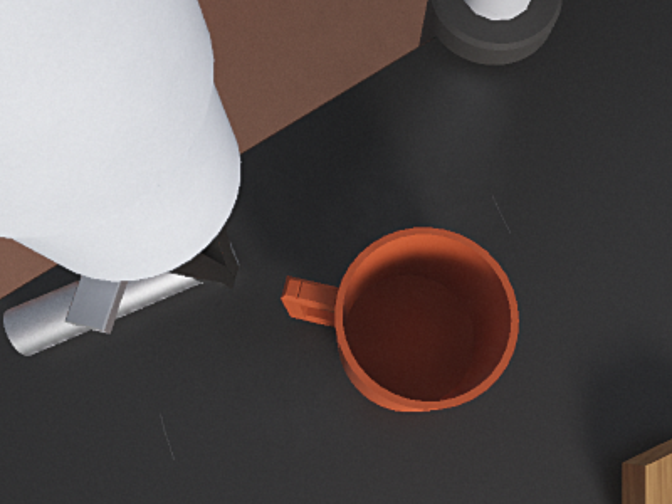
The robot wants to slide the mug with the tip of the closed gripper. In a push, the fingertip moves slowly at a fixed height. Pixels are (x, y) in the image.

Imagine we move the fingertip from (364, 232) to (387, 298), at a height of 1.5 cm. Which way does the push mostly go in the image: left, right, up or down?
down

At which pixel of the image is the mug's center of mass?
(404, 328)

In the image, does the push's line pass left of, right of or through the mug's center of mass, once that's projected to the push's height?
Through it

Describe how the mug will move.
It slides along with almost no turn.
